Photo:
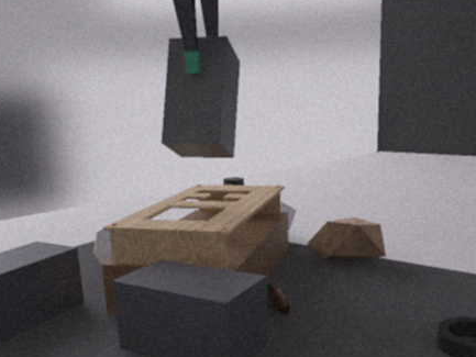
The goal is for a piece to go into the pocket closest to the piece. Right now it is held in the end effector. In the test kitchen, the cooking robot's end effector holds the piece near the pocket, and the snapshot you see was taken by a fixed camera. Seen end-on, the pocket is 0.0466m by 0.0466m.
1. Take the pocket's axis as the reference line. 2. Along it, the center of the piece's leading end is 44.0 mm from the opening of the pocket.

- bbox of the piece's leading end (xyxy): [161, 143, 234, 158]
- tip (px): (199, 151)
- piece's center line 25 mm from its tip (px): (201, 118)
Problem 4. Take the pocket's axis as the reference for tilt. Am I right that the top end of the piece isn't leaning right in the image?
No
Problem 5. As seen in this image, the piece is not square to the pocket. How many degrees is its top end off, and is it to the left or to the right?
8 degrees, to the right
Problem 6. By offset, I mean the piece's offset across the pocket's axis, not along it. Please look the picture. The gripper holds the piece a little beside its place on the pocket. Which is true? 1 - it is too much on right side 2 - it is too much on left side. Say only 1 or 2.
1
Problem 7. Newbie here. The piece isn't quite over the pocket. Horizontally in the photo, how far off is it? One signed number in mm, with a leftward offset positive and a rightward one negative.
-11.7 mm
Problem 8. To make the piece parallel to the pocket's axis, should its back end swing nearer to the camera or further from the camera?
nearer
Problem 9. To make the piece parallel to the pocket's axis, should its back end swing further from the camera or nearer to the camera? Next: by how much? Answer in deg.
19° nearer
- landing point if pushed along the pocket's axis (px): (202, 208)
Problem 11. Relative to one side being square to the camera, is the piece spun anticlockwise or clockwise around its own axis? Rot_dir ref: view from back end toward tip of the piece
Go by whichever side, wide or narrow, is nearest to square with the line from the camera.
clockwise
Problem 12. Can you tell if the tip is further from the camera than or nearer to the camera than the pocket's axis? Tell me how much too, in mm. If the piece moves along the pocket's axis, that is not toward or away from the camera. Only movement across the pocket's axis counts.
Unclear from this view: probably between 2.0 mm nearer and 15.0 mm further. A closer look or another angle would help.
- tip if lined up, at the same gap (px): (183, 153)
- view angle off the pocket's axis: 78°
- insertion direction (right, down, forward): [0.04, 0.97, 0.25]
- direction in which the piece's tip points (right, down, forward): [-0.06, 1.00, -0.08]
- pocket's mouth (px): (187, 212)
